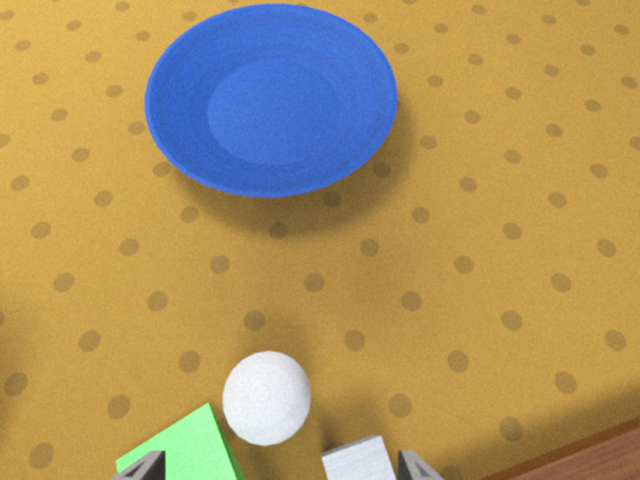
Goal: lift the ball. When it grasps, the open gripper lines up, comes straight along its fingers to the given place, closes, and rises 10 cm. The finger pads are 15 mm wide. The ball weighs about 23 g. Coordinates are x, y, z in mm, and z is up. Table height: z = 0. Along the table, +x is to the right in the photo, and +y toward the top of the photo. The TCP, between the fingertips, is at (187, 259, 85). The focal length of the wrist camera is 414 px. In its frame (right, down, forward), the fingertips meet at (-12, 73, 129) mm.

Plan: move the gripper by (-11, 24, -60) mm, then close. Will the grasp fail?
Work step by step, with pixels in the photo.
Open fingertips: (193, 400) and (347, 401)
Their height above the table: 25 mm
Way in: clear.
The fingers overlap it by 16 mm from their tips.
Width at the pads: 39 mm
Once gripped, the pads press on it about 10° from head-on.
Weight: about 23 g
Center of mass: (267, 396)
The pads can hold that.
Answer: No.

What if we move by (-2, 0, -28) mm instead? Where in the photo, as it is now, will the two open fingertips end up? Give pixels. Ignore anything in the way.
(186, 465) and (379, 466)
